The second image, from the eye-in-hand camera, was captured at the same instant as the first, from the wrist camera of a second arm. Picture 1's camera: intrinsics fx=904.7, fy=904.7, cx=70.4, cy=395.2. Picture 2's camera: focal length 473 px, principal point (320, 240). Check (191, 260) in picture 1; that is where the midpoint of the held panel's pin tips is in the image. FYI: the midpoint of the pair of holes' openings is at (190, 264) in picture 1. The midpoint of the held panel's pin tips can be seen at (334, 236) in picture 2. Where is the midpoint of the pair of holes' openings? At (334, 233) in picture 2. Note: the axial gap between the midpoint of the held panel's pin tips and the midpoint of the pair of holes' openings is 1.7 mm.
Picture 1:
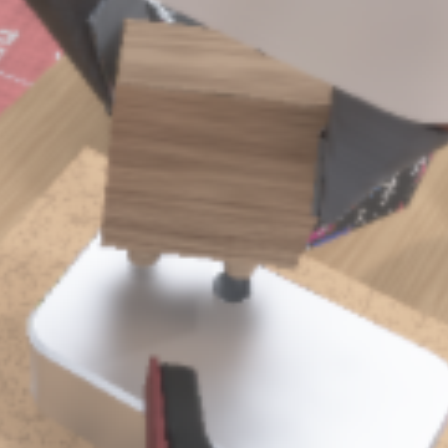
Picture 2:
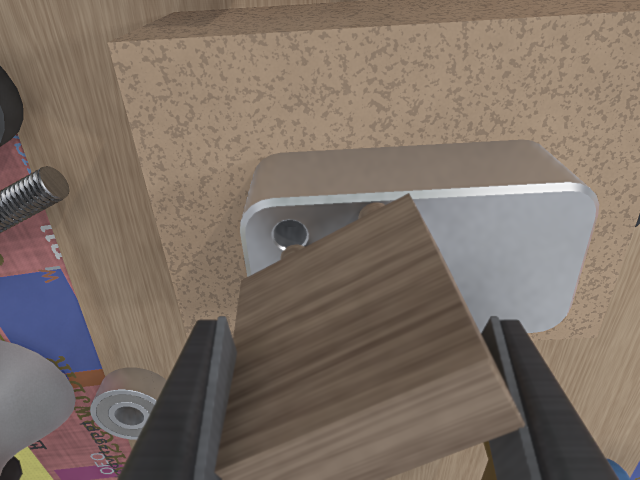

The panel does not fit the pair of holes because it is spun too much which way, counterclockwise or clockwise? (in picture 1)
counterclockwise
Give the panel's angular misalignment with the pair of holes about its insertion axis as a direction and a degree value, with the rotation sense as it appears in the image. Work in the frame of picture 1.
anticlockwise 27 deg
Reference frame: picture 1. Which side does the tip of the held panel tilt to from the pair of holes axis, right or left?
left
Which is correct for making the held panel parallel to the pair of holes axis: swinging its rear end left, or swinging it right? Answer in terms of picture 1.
left
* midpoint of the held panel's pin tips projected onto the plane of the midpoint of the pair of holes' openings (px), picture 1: (190, 264)
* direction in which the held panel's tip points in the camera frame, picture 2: [-0.06, -0.53, 0.85]
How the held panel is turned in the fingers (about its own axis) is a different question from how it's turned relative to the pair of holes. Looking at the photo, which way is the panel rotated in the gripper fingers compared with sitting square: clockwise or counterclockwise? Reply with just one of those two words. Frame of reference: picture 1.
counterclockwise
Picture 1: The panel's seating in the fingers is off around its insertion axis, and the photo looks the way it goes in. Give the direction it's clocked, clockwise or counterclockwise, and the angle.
counterclockwise, 30°
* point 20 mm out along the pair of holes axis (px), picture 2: (337, 280)
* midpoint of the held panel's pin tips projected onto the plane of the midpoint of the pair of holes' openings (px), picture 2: (334, 233)
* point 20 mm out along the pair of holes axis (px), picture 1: (200, 207)
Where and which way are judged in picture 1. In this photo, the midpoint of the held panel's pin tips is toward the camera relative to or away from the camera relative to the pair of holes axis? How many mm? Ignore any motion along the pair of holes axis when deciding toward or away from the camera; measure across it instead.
0.0 mm
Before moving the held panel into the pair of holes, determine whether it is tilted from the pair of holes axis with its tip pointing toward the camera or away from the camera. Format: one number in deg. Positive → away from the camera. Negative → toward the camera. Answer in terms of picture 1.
1
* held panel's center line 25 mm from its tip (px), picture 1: (209, 189)
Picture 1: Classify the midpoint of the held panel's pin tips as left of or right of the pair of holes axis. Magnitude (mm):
0.0 mm
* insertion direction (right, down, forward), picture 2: [-0.01, -0.53, 0.85]
